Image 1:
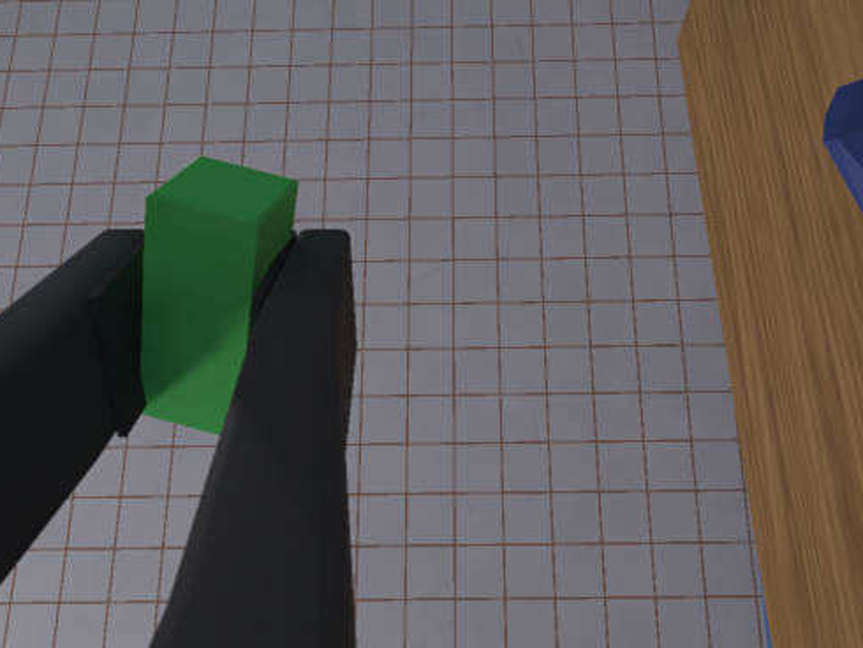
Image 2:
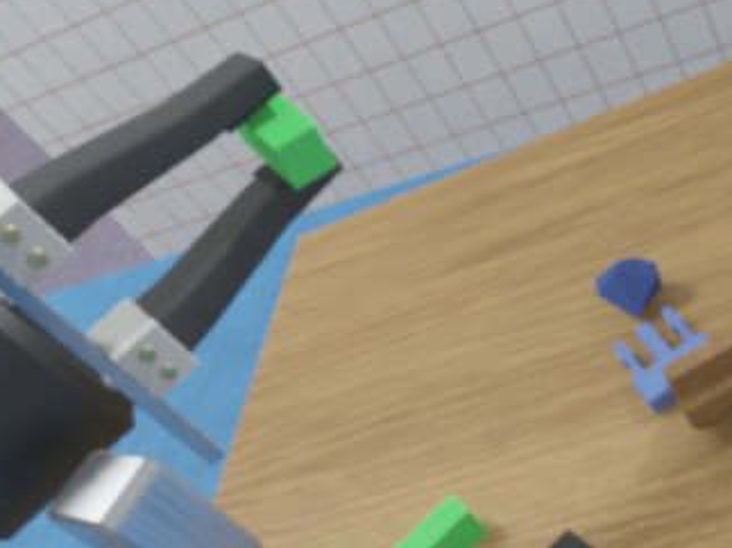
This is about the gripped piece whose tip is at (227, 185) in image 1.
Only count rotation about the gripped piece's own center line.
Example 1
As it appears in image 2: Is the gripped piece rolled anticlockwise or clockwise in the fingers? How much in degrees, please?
clockwise, 8.5°
